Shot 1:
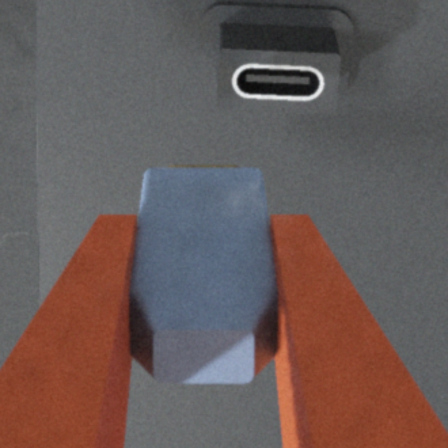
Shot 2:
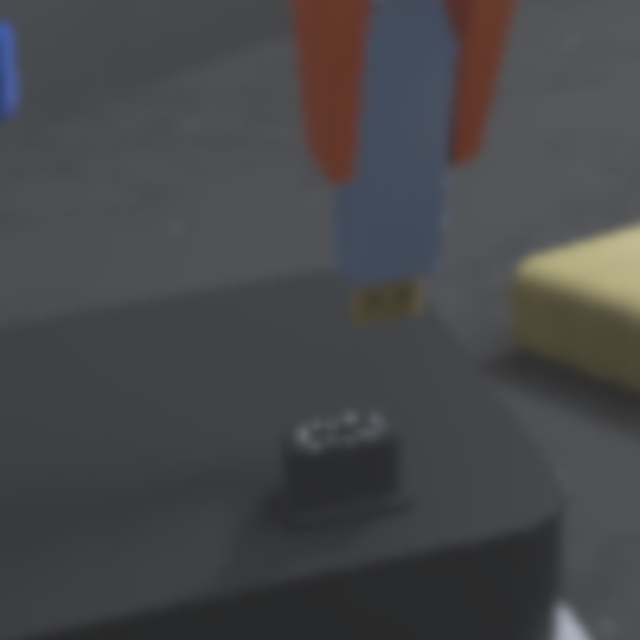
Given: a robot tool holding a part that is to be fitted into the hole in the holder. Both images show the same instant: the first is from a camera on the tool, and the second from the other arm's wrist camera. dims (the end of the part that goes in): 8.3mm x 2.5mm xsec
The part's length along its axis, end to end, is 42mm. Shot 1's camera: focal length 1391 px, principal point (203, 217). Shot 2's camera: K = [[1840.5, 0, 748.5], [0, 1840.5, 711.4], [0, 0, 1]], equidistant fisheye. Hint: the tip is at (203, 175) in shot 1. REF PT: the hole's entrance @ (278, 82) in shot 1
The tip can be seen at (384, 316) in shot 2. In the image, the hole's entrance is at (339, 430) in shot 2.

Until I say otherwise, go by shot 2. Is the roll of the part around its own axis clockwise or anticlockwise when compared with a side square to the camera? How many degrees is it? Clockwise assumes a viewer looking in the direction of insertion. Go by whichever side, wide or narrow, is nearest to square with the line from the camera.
Can't tell exactly from this view: probably between 11° clockwise and 30° anticlockwise. A closer look or another angle would help.
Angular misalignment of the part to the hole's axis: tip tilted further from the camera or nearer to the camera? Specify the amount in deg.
8° further
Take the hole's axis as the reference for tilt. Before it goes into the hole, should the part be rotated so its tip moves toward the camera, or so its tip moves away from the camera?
It should be rotated so its tip moves toward the camera.
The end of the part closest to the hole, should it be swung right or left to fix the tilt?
It should be swung right.
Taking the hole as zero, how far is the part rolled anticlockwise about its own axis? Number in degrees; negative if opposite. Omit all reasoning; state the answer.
3
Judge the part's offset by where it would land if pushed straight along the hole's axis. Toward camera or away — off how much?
8.0 mm away from the camera.
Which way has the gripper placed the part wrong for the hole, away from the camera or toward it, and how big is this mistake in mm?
Away from the camera, 8.0 mm.
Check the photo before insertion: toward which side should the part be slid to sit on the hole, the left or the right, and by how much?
The left, 5.5 mm
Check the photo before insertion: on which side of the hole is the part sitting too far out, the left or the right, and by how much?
The right, 5.5 mm
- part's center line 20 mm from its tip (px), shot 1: (203, 247)
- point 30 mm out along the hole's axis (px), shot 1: (293, 214)
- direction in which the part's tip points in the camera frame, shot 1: [0.00, -0.34, 0.94]
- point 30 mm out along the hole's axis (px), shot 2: (333, 192)
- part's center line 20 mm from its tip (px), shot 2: (391, 168)
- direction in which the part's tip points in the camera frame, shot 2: [-0.16, 0.68, 0.71]
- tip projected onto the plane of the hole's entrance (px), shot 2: (385, 395)
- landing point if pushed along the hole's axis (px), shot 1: (204, 132)
